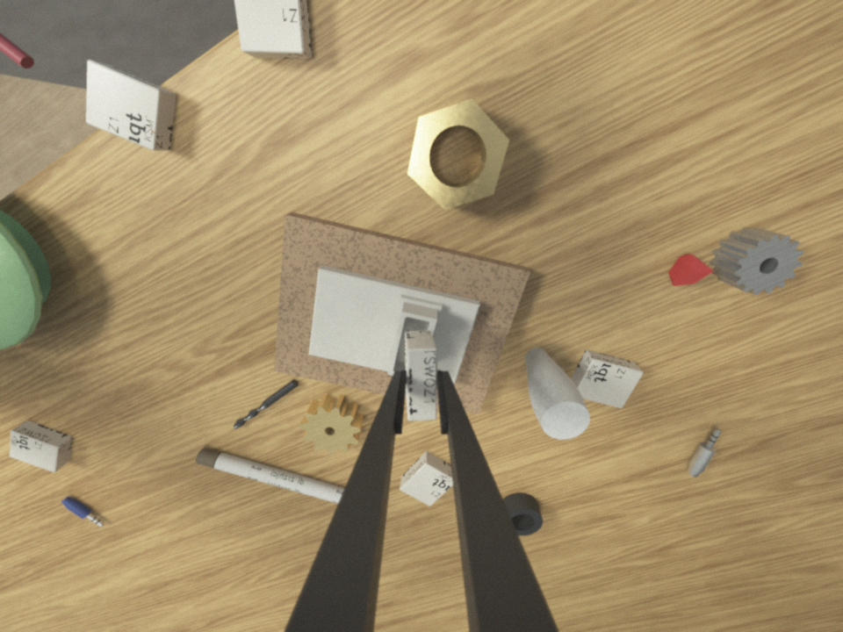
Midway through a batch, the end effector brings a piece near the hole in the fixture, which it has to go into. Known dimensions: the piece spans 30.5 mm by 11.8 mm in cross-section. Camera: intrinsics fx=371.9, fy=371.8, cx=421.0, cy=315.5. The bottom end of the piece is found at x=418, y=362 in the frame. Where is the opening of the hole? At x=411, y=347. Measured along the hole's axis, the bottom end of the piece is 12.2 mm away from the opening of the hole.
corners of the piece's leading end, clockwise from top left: x=406, y=332, x=429, y=331, x=429, y=391, x=407, y=391
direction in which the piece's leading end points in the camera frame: [-0.07, -0.24, 0.97]
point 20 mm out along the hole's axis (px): x=408, y=370
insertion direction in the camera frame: [0.04, -0.41, 0.91]
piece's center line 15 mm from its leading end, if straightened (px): x=416, y=380

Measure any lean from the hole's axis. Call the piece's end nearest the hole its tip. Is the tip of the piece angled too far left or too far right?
Too far left

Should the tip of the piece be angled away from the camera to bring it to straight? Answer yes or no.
no

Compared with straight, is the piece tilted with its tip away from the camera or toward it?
It's tilted with its tip away from the camera.

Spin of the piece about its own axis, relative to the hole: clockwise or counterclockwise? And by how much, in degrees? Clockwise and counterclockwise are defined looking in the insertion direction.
13 deg counterclockwise
